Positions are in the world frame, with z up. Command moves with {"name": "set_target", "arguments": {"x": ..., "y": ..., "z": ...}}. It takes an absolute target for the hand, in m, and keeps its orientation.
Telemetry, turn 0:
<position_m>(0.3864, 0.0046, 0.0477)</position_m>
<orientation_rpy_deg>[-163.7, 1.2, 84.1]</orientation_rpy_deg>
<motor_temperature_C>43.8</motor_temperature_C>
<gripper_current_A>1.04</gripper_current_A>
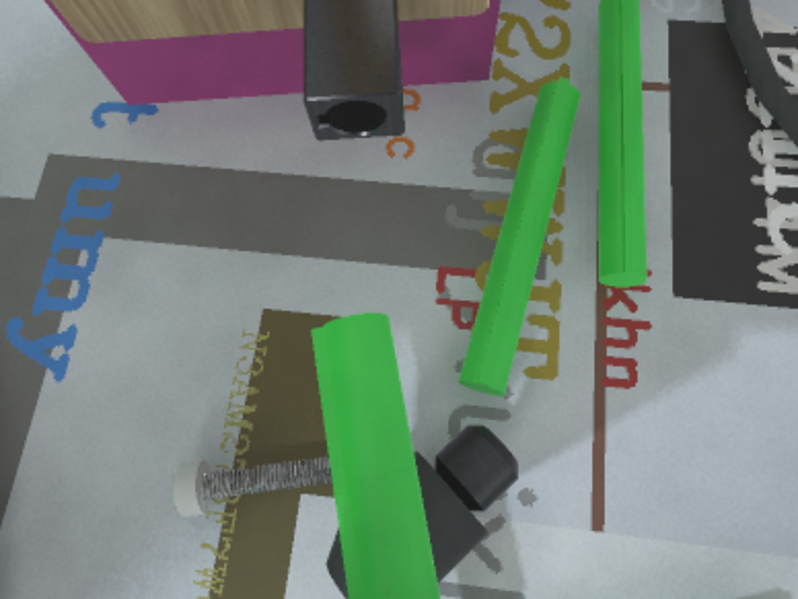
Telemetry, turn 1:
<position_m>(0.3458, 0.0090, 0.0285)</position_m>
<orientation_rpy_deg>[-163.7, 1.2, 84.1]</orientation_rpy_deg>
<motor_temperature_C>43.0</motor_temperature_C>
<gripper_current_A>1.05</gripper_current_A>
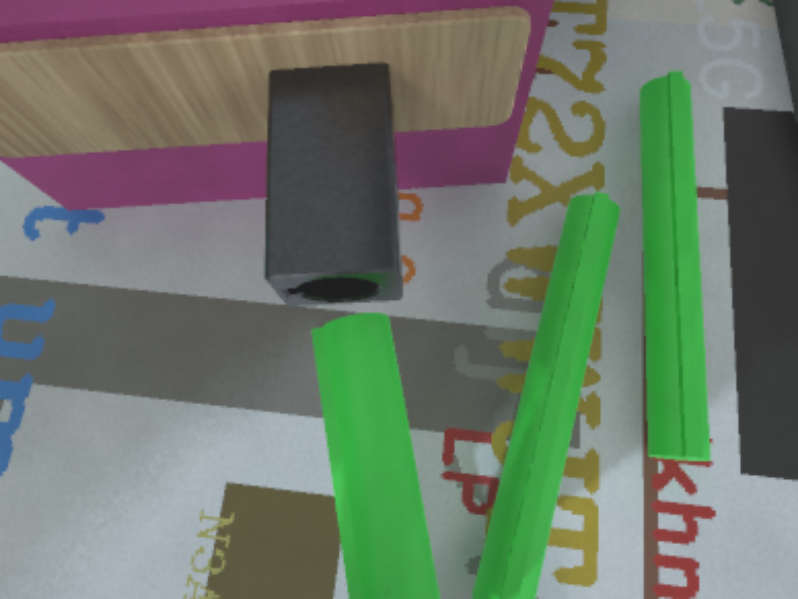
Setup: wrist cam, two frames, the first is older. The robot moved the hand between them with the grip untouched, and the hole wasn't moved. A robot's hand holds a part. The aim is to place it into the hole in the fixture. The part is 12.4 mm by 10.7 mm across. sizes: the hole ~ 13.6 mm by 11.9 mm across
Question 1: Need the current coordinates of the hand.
(0.3458, 0.0090, 0.0285)

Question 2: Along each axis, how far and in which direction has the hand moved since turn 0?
(-0.0406, 0.0044, -0.0192)
